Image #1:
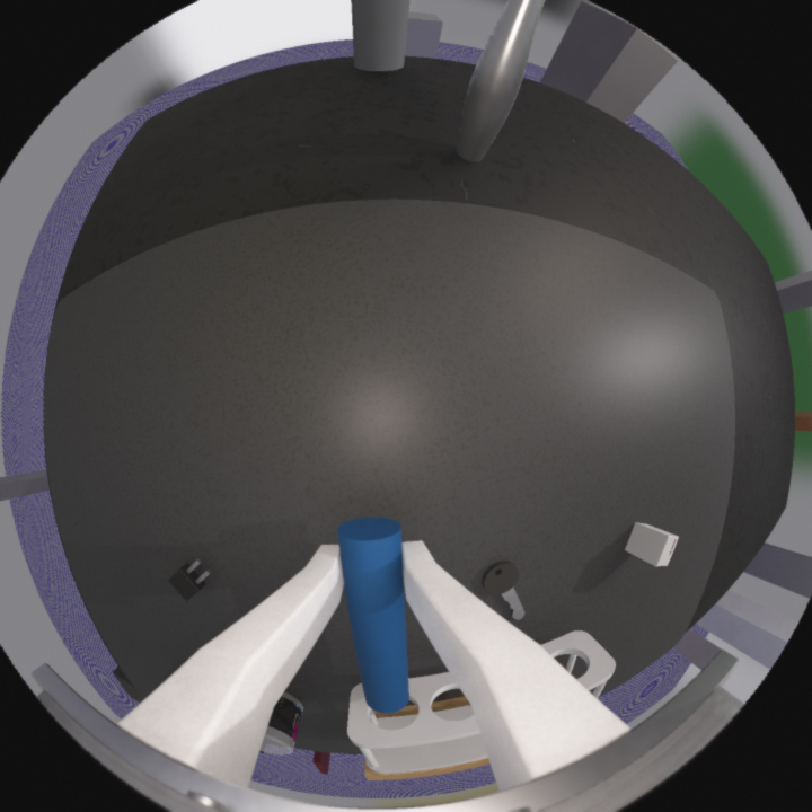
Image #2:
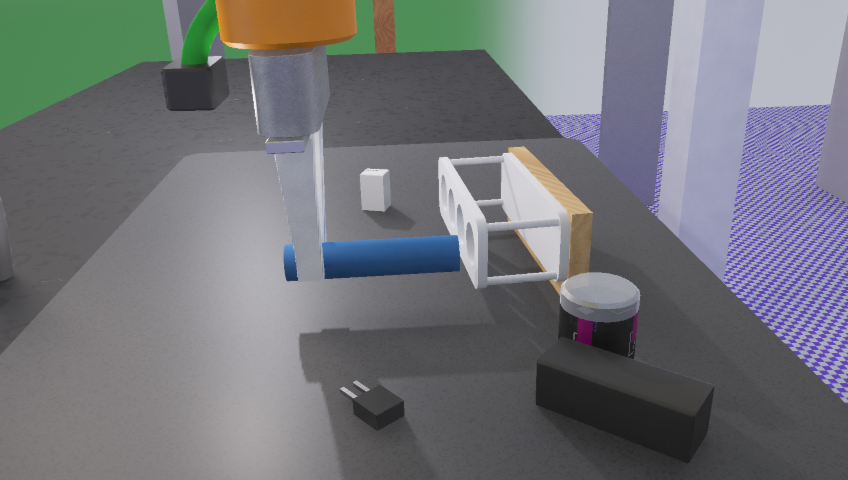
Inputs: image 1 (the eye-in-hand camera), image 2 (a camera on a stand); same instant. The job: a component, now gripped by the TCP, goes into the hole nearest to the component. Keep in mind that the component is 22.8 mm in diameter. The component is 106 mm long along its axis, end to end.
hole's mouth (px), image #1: (393, 710)
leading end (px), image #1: (387, 697)
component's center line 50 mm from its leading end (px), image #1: (379, 639)
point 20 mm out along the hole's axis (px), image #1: (387, 693)
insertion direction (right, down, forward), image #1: [0.12, 0.99, -0.01]
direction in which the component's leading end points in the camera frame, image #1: [0.05, 1.00, -0.01]
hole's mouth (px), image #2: (470, 243)
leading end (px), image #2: (458, 253)
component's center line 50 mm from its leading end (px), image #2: (377, 257)
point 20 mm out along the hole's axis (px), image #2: (438, 246)
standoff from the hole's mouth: 8.1 mm
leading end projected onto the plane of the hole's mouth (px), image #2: (470, 252)
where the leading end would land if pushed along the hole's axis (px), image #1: (389, 704)
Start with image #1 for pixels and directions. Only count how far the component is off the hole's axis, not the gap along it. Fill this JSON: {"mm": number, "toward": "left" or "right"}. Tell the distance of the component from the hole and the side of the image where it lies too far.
{"mm": 0.9, "toward": "left"}
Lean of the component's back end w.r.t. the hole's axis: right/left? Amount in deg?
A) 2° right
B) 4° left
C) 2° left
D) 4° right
D
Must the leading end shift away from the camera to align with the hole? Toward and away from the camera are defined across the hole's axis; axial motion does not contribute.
no
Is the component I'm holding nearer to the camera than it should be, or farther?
It's farther than it should be.
